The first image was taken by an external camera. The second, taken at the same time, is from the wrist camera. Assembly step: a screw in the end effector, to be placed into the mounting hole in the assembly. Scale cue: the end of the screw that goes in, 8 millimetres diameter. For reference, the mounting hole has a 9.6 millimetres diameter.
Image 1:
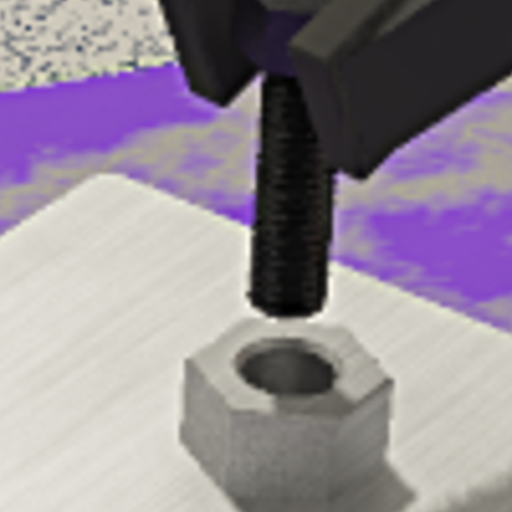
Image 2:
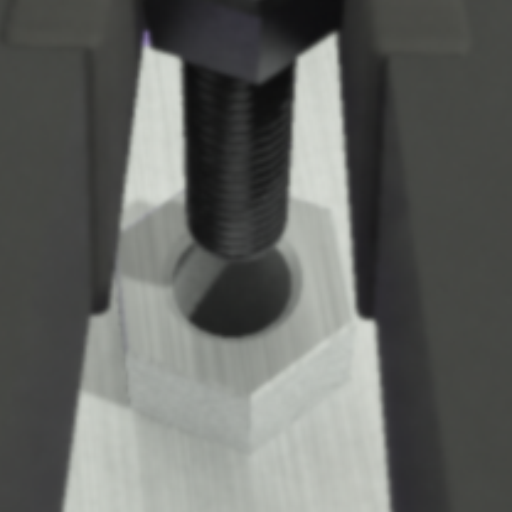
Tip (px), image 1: [286, 301]
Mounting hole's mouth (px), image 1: [289, 366]
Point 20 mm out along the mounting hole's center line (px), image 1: [303, 191]
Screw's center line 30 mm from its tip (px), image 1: [307, 29]
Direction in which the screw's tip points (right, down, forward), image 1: [-0.10, 0.79, 0.60]
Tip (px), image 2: [236, 218]
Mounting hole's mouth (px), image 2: [231, 277]
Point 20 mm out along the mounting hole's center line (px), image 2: [232, 139]
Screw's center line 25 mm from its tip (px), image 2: [239, 22]
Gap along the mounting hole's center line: 7.8 mm
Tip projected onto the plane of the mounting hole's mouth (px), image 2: [236, 268]
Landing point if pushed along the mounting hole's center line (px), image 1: [281, 368]
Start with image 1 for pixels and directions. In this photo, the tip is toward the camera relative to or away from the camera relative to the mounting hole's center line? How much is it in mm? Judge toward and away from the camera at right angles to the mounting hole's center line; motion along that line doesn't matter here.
Toward, 0.4 mm
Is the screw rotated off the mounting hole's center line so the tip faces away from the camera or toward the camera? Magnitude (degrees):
0°
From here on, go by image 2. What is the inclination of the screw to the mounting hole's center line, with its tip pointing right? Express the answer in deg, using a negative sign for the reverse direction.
0
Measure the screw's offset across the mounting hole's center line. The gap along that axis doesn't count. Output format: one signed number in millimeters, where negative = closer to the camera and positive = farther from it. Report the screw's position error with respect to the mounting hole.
0.8
